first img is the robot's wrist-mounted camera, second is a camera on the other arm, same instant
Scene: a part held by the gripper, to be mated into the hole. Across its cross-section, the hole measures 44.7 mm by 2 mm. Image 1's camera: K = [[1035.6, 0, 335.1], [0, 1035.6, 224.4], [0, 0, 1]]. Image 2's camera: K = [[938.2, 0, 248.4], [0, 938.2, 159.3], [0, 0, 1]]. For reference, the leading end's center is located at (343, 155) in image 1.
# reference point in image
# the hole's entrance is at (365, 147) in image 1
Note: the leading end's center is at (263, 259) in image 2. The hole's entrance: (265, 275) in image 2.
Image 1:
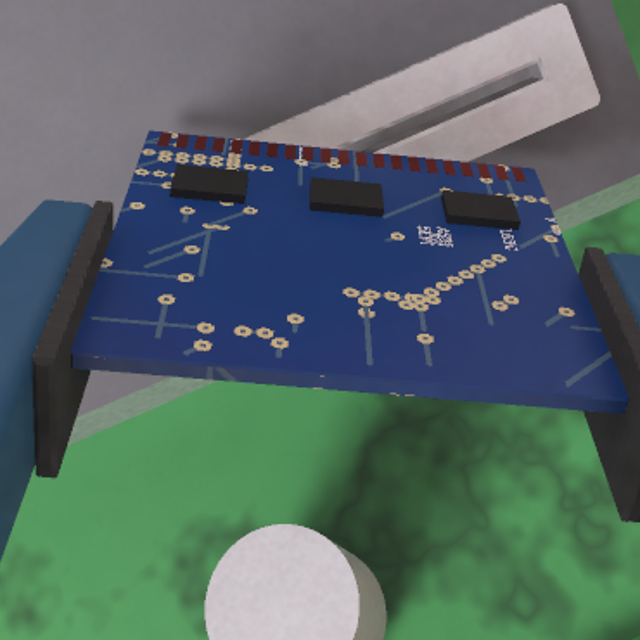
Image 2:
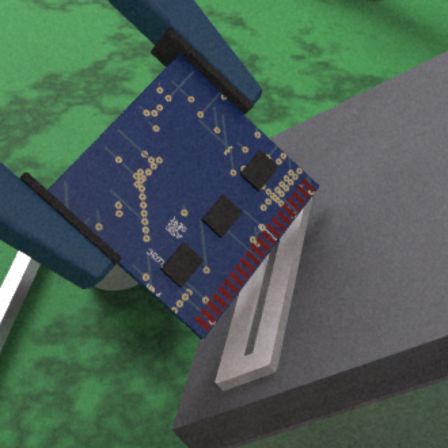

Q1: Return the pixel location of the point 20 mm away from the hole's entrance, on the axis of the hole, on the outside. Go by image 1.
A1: (383, 169)
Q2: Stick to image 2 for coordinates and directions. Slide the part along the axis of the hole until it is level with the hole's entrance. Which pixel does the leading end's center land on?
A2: (269, 266)
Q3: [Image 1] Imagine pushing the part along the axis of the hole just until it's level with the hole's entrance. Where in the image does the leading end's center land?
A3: (341, 153)
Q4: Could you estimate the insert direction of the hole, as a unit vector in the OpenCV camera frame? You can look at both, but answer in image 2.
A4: [0.56, 0.73, 0.38]
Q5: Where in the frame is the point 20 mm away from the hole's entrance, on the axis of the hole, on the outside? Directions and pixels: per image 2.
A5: (210, 207)
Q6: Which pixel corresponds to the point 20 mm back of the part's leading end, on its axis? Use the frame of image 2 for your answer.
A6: (193, 194)
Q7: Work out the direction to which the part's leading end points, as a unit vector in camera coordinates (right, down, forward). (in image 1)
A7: [-0.01, -0.49, 0.87]
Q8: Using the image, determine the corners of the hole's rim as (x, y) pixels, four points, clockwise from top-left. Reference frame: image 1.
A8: (186, 215), (538, 62), (544, 79), (193, 231)
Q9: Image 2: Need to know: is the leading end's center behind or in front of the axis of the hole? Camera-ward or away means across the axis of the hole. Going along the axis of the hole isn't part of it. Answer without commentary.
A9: behind
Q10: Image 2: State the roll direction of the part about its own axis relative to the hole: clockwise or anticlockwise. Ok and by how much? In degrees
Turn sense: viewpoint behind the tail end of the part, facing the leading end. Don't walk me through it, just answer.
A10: 29.0° clockwise
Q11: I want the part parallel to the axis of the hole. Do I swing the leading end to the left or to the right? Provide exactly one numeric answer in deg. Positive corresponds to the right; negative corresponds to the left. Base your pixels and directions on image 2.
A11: -8.3
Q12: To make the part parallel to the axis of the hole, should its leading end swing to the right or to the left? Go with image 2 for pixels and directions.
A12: left
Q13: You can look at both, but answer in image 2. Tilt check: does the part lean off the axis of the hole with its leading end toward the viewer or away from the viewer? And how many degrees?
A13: 17.1° toward
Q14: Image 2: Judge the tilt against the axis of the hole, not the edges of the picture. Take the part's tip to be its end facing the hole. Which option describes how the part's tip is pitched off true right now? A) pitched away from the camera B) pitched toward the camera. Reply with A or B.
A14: B
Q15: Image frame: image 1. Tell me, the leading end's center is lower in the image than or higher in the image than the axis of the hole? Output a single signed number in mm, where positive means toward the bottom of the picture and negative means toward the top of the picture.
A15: 0.6
